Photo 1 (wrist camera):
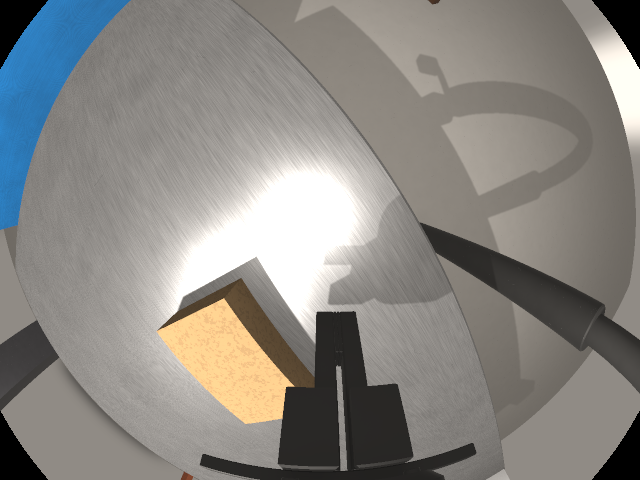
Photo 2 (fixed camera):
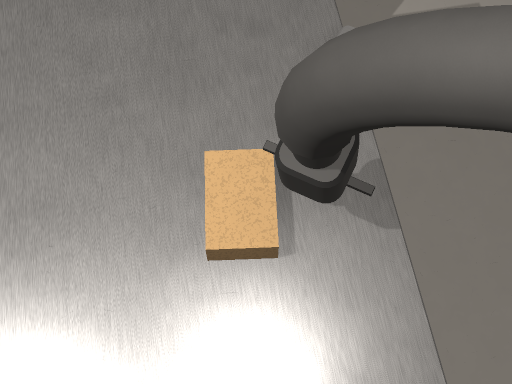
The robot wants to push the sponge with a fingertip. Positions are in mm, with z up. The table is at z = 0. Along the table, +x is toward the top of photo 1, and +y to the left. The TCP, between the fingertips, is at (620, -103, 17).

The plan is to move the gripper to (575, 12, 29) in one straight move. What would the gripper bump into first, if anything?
The sponge
